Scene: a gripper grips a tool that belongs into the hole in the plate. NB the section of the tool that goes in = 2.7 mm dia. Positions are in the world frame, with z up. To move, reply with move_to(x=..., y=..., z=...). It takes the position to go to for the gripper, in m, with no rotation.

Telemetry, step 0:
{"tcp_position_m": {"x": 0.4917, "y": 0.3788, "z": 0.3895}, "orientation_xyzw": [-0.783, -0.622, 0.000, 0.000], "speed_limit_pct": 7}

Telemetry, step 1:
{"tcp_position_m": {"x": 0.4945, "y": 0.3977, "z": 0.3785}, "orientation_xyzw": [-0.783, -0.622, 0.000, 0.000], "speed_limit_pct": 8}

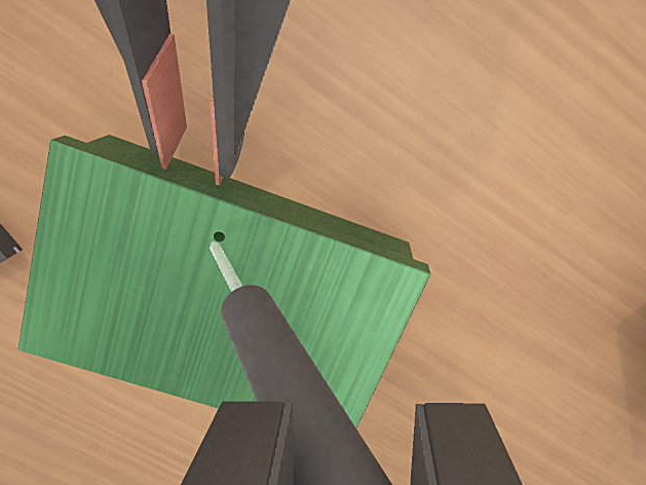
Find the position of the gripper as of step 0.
{"x": 0.4917, "y": 0.3788, "z": 0.3895}

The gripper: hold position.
move_to(x=0.4945, y=0.3977, z=0.3785)
